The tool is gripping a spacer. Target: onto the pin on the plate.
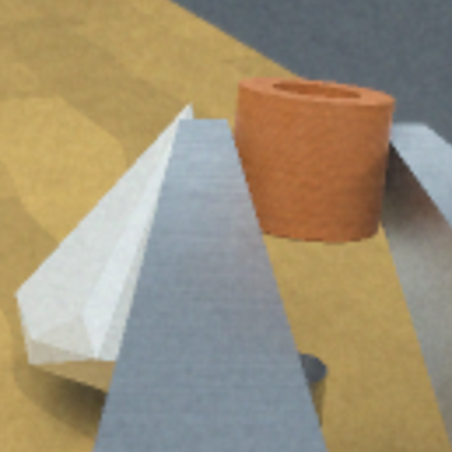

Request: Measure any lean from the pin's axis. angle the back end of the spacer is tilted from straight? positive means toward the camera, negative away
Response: -15°

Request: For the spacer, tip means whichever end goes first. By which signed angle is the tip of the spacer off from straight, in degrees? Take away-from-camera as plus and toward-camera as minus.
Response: -15°

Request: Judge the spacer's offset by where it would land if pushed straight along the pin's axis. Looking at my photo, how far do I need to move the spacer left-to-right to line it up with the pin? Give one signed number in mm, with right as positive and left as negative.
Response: +1.9 mm

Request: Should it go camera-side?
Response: Yes.
